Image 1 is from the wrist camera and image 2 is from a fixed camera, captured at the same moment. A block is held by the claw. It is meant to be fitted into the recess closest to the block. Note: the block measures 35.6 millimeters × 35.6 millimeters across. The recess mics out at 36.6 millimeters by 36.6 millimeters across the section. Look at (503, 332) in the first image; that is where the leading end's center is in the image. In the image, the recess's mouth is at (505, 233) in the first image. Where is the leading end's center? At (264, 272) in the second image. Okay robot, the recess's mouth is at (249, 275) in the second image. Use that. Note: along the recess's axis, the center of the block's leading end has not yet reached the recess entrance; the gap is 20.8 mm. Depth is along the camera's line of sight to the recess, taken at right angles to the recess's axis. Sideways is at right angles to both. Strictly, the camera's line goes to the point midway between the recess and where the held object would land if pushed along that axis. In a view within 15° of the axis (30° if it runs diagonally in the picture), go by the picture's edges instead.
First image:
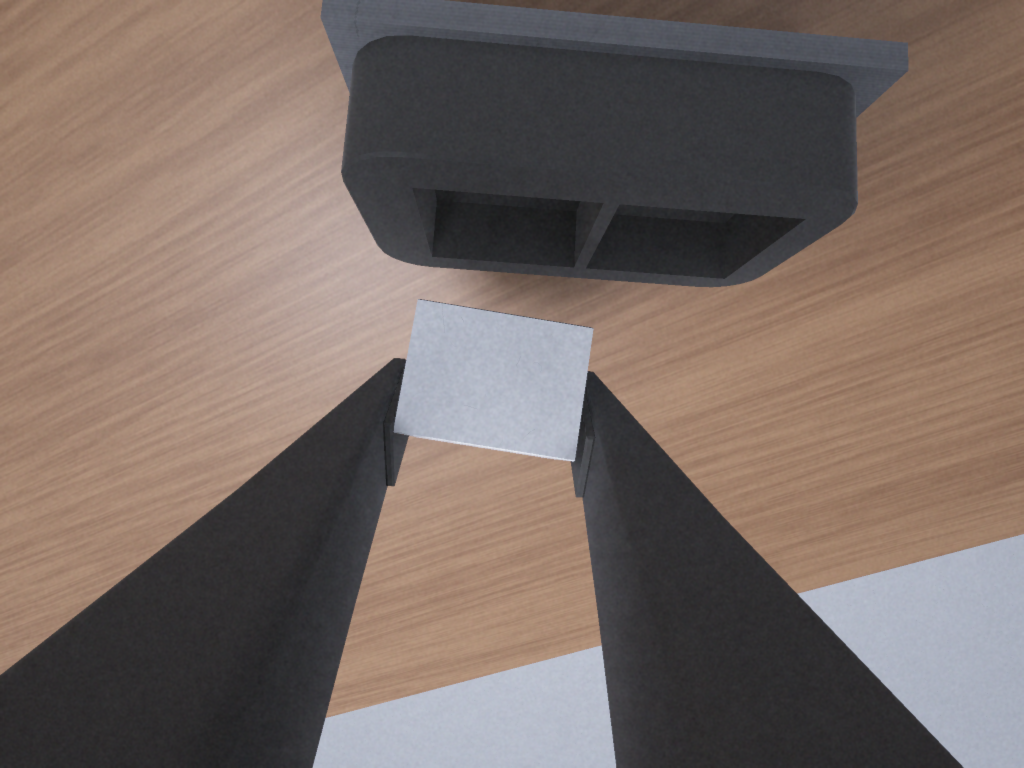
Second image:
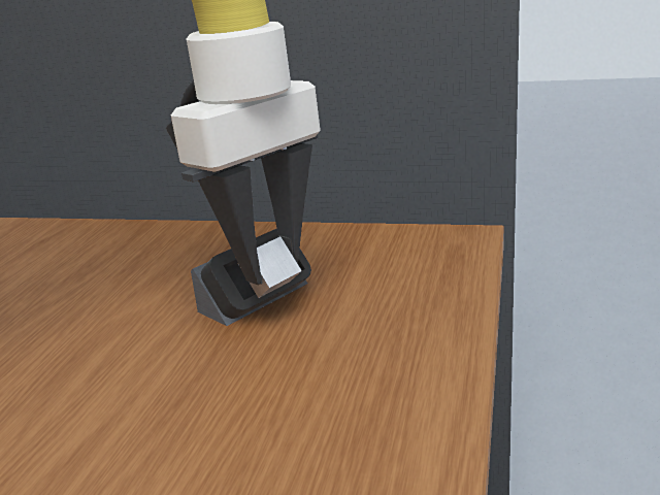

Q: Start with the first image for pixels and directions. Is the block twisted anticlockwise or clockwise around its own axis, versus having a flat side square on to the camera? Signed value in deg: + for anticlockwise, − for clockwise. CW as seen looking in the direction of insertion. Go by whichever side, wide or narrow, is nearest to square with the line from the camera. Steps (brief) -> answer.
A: Across its leading end, its midline runs from (427, 319) to (579, 344)
Square to the camera, that would run from (427, 319) to (578, 344)
So it's rolled about 0°
So: 0
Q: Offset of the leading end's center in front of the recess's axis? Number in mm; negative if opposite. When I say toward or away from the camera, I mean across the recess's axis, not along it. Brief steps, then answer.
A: The first image: leading end at (503, 332), recess at (505, 233)
The second image: leading end at (264, 272), recess at (249, 275)
Let g be the gap along the axis, d the offset away from the first image's camera, and s the offset to the right in the first image
s ≈ 1.1 mm
In the first image it looks 22.0 mm out along the axis: 0.92 g + 0.39 d = 22.0
In the second image it looks 7.4 mm across the axis (down is positive): 0.97 d + 0.25 s = 7.4
Solving: g = 20.8 mm, d = 7.3 mm
So: -7.3
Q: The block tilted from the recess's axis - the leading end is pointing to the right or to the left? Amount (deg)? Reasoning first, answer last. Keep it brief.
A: Leading end at (503, 332)
20 mm back along its center line: (489, 417)
If it were straight, that would be at (498, 418)
The difference has a component of 8.3 px to the left
At about 4.39 px/mm, that's 8.3 / 4.39 = 1.9 mm
Its rear end leans asin(1.9 / 20) = 5° that way, so its leading end points to the right
So: Right, 5°
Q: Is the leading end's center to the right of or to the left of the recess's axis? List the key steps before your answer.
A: Leading end at (503, 332), recess at (505, 233)
Gap along the axis ≈ 20.8 mm
Pushed straight in, it lands at (509, 246)
Its miss has a component of 4.6 px to the right
Scale that way ≈ 4.34 px/mm
Offset = 4.6 / 4.34 = 1.1 mm
So: Right
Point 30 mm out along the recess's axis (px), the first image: (496, 365)
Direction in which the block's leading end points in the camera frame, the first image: [0.16, -0.98, 0.13]
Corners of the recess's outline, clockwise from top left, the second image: (223, 265), (254, 251), (274, 284), (244, 300)
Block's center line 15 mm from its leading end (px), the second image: (270, 266)
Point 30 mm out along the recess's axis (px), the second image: (263, 261)
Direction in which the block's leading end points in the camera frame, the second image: [-0.42, 0.38, 0.82]
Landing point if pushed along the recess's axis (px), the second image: (254, 281)
